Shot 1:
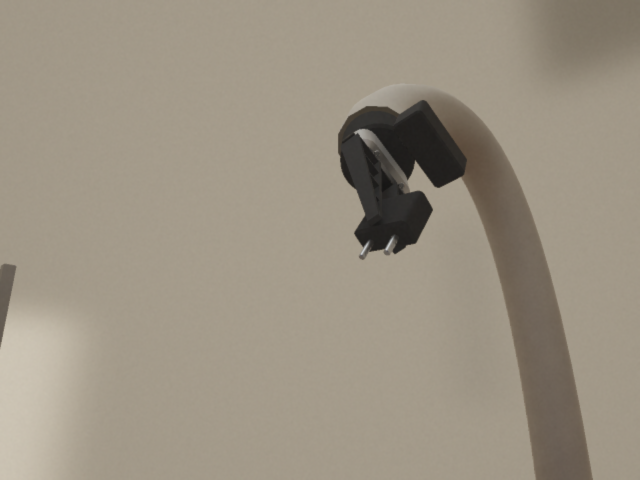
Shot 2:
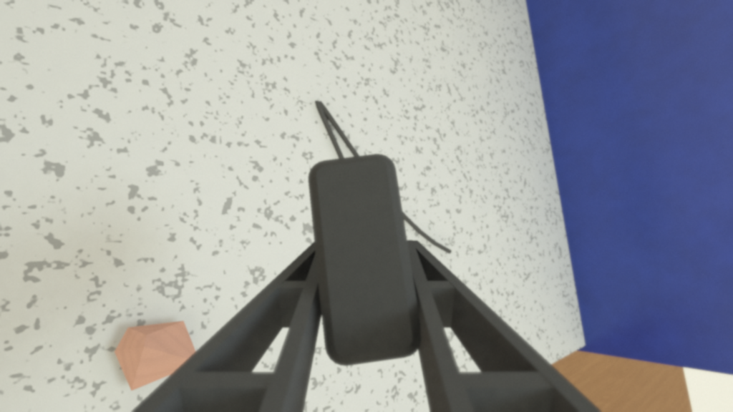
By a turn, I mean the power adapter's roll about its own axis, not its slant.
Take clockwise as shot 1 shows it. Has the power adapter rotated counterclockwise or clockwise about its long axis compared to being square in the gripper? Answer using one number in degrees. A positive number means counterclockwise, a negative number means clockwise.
-8
